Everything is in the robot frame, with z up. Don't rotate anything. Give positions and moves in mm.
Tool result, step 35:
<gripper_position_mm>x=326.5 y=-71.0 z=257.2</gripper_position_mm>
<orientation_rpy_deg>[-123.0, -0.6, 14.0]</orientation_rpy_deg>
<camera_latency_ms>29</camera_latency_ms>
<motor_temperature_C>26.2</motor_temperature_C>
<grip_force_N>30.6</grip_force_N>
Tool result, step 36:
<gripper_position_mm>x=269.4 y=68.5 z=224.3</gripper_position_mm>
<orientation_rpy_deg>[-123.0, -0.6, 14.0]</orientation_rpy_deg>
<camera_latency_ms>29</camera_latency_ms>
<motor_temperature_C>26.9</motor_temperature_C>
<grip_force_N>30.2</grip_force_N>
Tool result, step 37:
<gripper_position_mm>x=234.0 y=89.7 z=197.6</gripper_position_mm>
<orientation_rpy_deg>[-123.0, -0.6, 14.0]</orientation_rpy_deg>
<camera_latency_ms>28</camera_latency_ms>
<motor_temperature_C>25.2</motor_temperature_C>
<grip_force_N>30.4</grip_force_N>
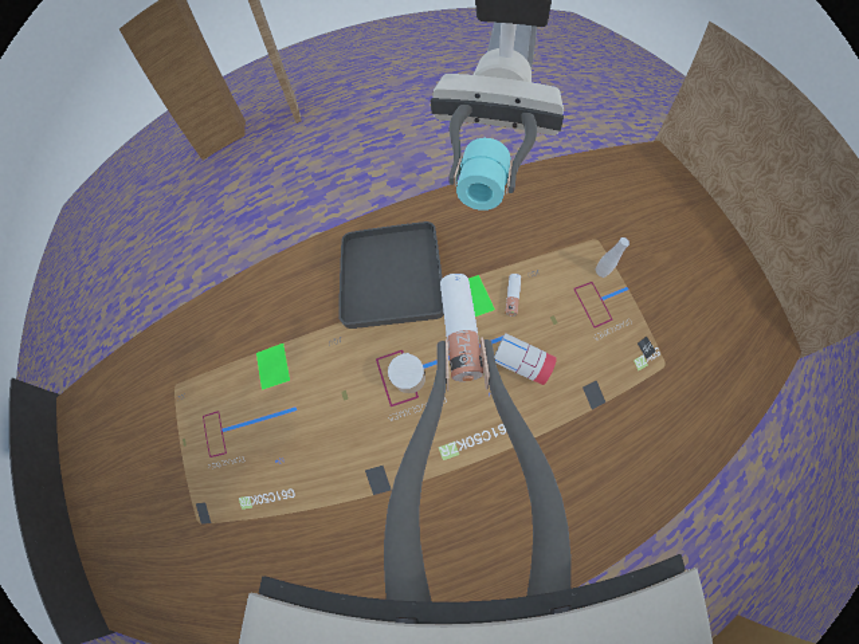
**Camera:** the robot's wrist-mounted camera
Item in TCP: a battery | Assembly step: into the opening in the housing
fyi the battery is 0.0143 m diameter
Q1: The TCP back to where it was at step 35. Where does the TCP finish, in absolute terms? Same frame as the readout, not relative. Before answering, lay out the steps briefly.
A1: Now at x=234.0 y=89.7 z=197.6
Move by x=92.5 y=-160.7 z=59.6
x: 234.0 + 92.5 = 326.5
y: 89.7 - 160.7 = -71.0
z: 197.6 + 59.6 = 257.2
=> x=326.5 y=-71.0 z=257.2
